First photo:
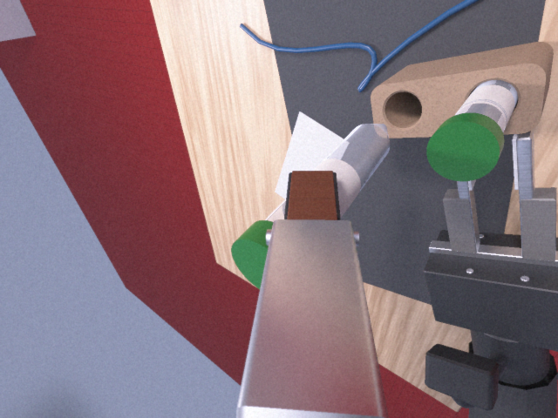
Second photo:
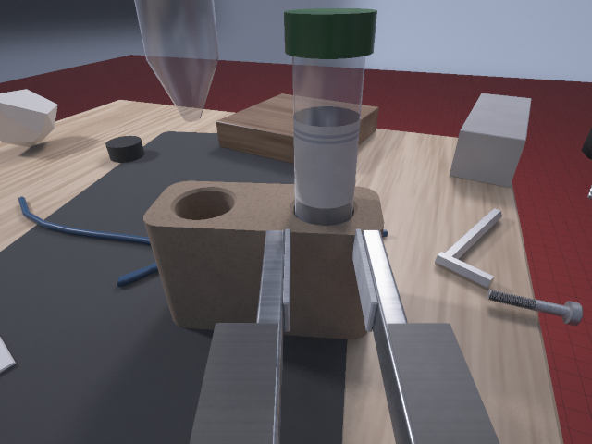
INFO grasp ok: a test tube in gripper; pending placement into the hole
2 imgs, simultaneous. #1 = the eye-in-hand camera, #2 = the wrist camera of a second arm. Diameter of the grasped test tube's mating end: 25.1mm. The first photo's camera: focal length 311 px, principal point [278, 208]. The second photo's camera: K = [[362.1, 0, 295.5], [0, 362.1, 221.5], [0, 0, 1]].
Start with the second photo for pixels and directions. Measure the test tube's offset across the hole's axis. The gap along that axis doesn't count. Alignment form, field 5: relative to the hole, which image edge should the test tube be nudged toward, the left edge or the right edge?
Left edge
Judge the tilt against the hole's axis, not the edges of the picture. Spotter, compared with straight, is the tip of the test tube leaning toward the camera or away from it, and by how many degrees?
Away from the camera, 4°
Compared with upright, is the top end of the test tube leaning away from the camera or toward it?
toward
